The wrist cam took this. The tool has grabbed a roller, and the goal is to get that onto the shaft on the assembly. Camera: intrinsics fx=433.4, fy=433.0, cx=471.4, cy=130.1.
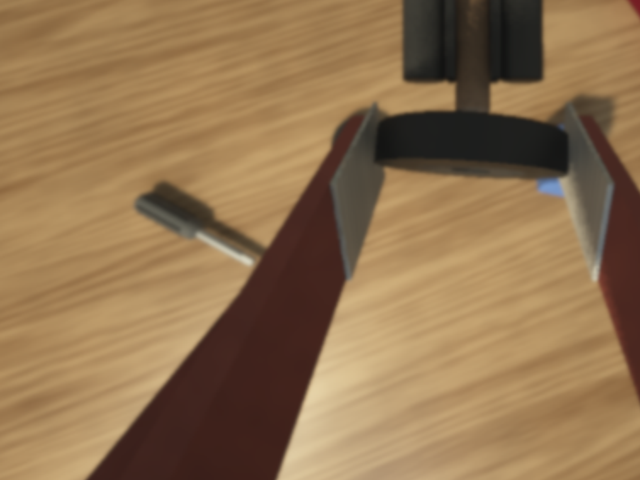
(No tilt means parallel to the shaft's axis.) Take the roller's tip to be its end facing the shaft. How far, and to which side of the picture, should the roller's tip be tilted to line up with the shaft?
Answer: 4° to the left

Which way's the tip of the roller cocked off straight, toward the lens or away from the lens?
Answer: Away

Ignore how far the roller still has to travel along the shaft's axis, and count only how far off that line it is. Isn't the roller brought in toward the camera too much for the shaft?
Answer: Yes

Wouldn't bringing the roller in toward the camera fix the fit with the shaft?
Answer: No
